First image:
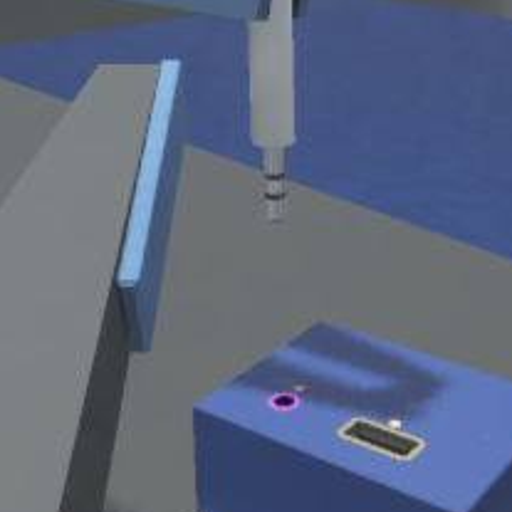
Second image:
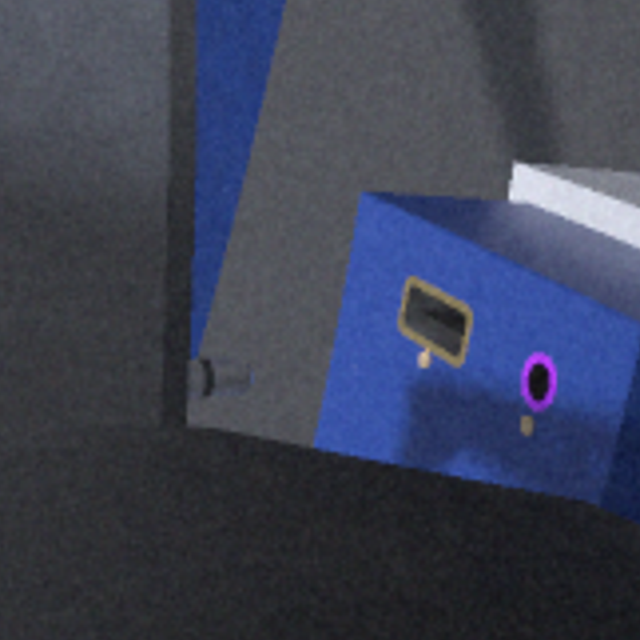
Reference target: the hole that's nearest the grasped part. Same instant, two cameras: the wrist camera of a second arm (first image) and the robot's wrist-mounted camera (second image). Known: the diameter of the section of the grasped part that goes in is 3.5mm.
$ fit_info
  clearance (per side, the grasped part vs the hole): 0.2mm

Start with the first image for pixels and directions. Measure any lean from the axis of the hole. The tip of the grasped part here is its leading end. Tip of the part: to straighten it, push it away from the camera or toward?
Away

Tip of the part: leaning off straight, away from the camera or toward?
Toward

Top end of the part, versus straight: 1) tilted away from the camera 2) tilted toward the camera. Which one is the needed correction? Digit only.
2

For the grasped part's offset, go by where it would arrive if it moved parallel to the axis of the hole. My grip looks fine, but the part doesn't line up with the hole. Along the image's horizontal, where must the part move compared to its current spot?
To the right of it.

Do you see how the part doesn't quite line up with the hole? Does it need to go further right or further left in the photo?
It needs to go further right.
